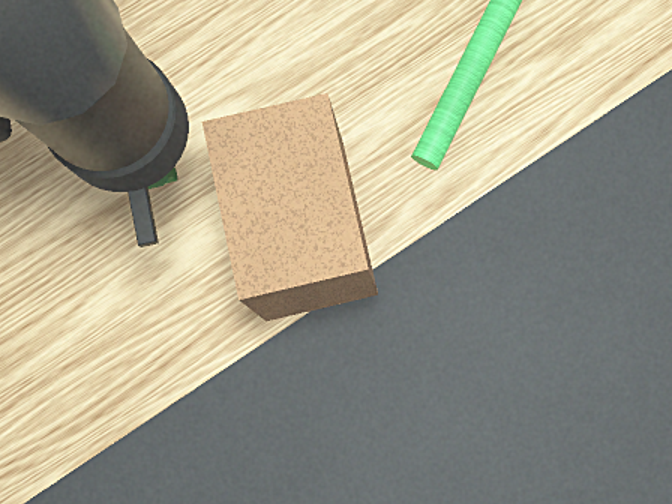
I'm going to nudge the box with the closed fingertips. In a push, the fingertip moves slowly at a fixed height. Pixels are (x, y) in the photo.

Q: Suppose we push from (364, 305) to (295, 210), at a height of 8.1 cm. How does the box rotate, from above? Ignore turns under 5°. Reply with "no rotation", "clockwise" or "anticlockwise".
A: no rotation
